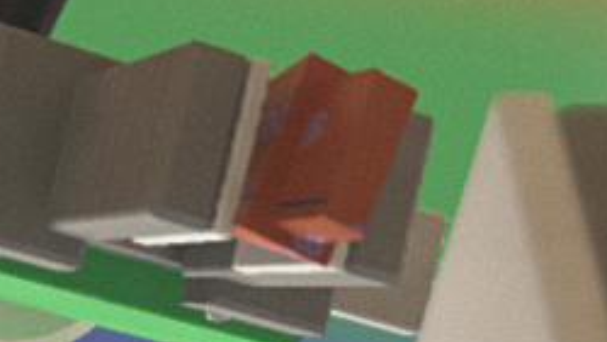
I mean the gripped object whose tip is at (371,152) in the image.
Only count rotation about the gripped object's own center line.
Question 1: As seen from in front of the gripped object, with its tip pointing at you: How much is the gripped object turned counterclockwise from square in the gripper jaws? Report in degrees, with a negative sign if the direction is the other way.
-9
